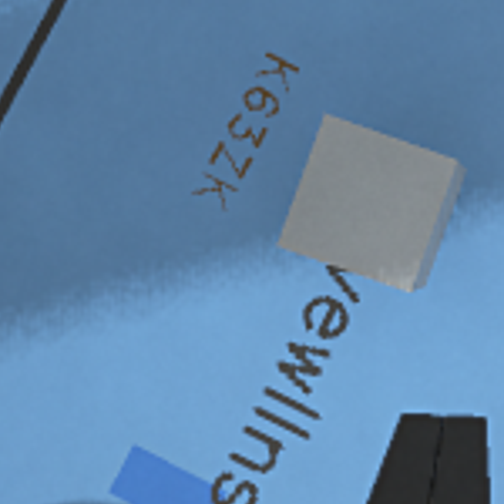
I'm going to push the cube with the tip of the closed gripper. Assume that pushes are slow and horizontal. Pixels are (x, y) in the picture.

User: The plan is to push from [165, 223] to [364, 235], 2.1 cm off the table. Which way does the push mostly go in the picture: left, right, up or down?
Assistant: right

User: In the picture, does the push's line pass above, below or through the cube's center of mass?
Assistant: Below it

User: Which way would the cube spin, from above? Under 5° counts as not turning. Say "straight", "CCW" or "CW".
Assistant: CCW
